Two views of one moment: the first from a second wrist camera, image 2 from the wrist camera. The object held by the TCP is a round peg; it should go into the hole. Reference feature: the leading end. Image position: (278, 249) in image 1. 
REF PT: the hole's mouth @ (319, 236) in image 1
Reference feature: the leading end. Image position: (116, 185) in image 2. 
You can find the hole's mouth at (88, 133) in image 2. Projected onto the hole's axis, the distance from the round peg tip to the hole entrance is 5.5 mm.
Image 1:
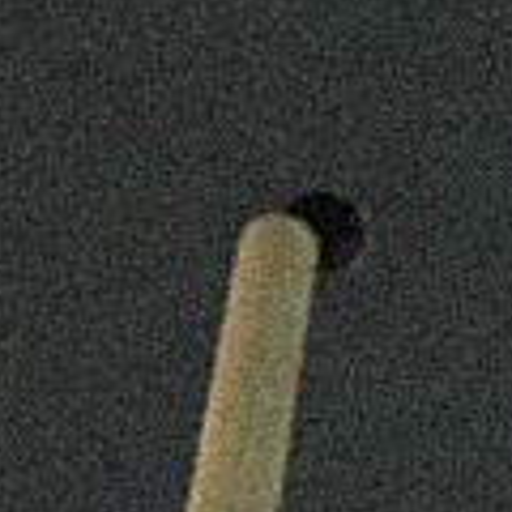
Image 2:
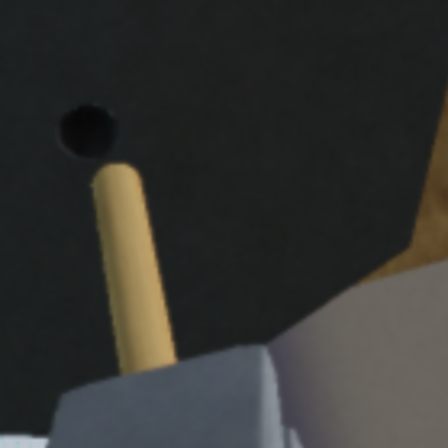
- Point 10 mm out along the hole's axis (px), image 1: (316, 323)
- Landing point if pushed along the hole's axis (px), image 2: (114, 152)
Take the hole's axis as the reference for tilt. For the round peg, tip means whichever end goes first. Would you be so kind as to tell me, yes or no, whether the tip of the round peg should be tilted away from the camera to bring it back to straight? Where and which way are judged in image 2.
No
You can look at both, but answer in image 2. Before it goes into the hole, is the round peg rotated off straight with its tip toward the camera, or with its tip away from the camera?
It's rotated with its tip away from the camera.
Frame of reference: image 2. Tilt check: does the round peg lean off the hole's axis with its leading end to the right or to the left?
Left
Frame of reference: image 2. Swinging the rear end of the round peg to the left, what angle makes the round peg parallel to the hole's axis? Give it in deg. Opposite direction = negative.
+4
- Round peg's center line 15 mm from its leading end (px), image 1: (252, 400)
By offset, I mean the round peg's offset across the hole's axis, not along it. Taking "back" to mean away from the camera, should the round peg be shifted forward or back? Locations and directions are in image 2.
forward
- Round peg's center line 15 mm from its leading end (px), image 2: (132, 277)
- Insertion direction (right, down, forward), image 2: [-0.06, -0.71, 0.70]
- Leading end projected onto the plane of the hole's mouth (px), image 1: (280, 202)
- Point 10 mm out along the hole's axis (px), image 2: (90, 193)
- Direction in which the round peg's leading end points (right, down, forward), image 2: [-0.12, -0.67, 0.73]
